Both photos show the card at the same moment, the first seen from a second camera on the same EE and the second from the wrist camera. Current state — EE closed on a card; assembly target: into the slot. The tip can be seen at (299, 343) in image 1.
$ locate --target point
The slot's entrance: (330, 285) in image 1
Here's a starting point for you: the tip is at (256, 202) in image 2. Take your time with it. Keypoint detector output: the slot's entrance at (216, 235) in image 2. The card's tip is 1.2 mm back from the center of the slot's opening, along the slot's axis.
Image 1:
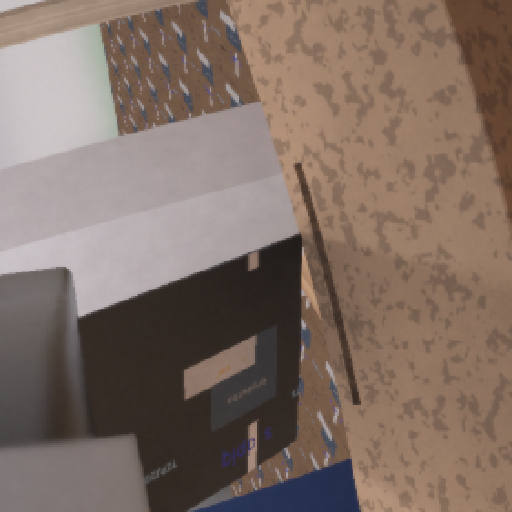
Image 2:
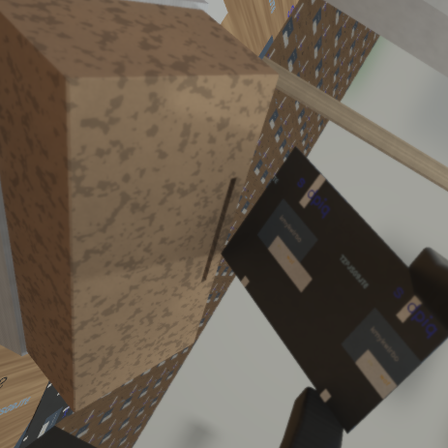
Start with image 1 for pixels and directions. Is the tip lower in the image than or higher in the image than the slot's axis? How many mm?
lower, 9.6 mm

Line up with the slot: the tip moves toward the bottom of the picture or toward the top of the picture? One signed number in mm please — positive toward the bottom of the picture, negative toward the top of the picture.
-9.6

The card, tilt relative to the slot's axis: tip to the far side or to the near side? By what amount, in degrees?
far side, 10.4°

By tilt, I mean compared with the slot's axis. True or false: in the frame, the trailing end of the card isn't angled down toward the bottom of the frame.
False

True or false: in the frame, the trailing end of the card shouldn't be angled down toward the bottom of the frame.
True

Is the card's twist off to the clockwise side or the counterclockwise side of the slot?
clockwise

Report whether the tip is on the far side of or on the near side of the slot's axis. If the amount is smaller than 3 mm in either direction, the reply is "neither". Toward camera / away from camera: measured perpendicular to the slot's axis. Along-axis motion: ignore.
far side

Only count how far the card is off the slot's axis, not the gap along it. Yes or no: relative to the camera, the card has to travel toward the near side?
Yes

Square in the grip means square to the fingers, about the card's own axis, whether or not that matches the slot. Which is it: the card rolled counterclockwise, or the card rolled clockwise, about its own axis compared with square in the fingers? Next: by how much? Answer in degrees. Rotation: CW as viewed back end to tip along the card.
clockwise, 0.2°
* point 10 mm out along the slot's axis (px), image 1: (298, 297)
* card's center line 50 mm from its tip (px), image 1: (146, 424)
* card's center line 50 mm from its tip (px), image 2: (332, 297)
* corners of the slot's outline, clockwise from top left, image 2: (230, 178), (237, 177), (205, 280), (200, 282)
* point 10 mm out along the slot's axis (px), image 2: (234, 252)
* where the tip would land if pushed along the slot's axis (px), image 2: (254, 200)
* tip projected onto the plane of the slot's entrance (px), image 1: (303, 341)
